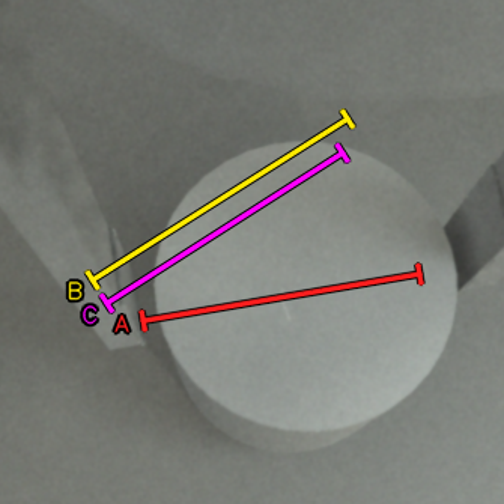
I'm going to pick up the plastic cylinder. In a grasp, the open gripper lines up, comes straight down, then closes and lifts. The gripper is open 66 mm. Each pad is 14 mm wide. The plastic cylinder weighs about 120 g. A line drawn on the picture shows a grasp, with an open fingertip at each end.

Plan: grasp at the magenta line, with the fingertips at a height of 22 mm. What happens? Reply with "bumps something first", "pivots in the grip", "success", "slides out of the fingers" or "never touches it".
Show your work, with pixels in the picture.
Open fingertips: (106, 303) and (342, 153)
Way in: clear.
The fingers overlap it by 29 mm from their tips.
They meet a corner or a slope.
That's too steep for friction to hold.
Answer: slides out of the fingers
